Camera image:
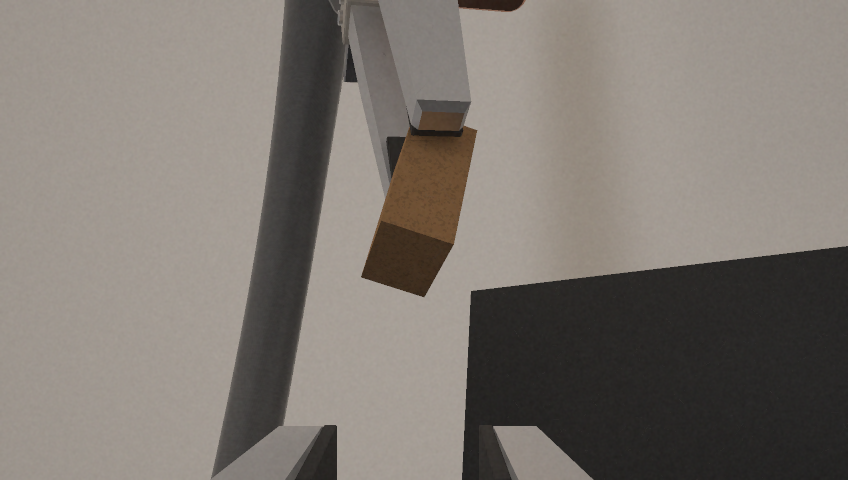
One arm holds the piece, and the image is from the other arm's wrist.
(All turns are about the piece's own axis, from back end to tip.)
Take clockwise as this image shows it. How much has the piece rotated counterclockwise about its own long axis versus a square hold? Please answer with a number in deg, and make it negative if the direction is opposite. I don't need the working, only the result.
-5.1
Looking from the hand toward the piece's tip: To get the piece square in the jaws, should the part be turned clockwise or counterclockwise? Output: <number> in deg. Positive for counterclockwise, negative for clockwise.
-5.1
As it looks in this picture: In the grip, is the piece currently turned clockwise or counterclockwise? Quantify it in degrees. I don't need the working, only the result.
Clockwise, 5.1°
